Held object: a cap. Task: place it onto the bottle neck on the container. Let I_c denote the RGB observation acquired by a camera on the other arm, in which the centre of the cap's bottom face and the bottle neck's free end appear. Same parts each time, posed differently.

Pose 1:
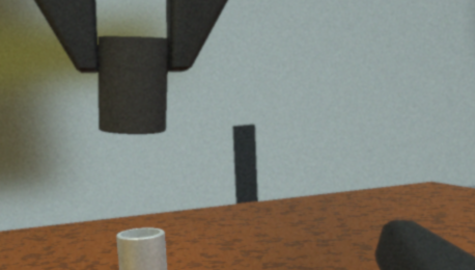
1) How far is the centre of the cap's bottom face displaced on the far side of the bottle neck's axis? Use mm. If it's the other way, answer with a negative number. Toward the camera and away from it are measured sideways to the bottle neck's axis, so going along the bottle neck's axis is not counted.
0

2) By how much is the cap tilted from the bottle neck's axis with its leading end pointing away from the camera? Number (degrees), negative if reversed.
5

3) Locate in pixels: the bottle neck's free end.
(140, 233)

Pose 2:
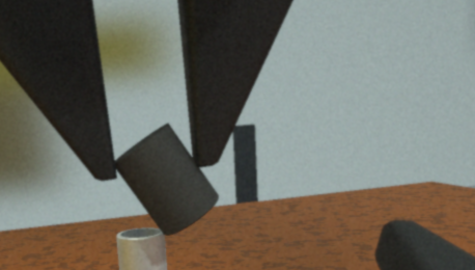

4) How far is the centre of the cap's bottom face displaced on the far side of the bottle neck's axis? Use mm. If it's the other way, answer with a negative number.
-3

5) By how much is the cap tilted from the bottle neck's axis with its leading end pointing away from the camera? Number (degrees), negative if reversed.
2

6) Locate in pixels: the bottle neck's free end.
(140, 233)

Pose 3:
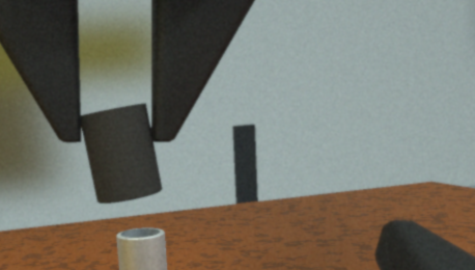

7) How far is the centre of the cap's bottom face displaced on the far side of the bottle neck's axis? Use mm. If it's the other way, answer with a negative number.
0

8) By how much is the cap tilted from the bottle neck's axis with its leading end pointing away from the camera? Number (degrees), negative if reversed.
-2

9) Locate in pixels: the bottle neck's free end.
(140, 233)

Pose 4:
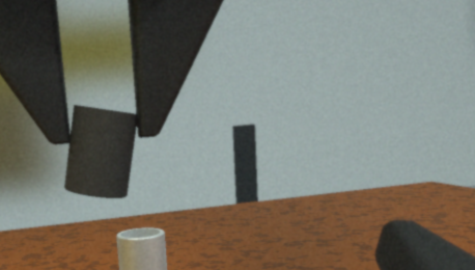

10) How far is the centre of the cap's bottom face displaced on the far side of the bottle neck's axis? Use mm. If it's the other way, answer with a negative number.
7

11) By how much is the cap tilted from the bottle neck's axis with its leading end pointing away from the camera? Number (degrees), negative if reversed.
0

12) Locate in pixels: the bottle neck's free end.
(140, 233)

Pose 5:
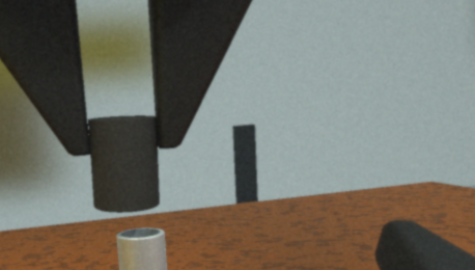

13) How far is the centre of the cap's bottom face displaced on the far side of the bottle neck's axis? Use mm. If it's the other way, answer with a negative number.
0

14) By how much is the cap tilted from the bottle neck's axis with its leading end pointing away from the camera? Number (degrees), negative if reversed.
3

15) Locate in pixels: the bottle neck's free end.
(140, 233)

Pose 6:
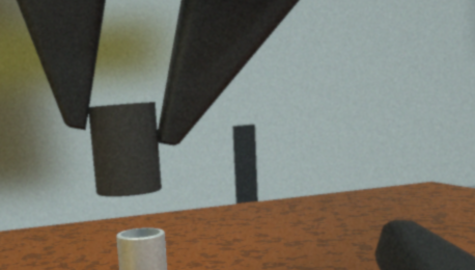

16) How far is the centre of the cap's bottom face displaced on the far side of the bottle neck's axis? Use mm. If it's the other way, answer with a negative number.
1

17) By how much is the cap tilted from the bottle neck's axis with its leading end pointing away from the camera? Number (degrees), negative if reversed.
-1

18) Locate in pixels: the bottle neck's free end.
(140, 233)

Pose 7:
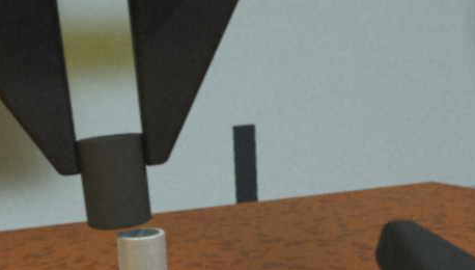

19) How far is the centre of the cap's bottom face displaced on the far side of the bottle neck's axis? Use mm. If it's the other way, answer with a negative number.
2

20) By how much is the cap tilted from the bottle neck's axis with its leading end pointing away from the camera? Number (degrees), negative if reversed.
2

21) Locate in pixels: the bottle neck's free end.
(140, 233)
